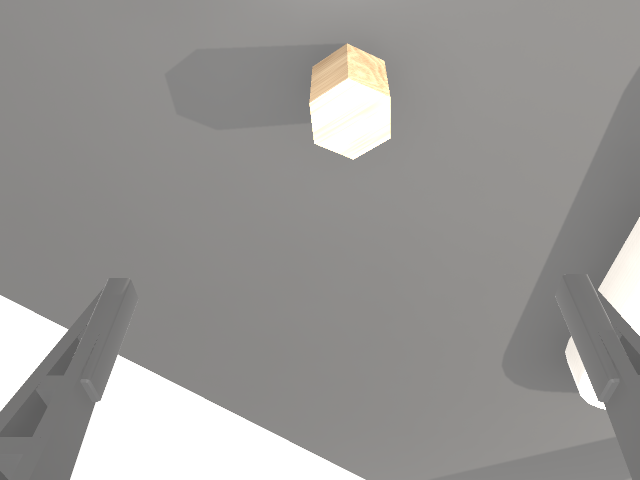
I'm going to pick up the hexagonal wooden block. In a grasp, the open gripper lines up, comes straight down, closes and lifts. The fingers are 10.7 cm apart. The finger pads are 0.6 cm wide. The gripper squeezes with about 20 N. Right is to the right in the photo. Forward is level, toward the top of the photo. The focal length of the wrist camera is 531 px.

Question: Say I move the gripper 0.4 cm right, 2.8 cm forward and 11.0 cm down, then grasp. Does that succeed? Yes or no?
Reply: No

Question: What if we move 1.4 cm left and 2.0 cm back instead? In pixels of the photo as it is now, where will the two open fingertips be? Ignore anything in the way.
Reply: (100, 334) and (483, 333)
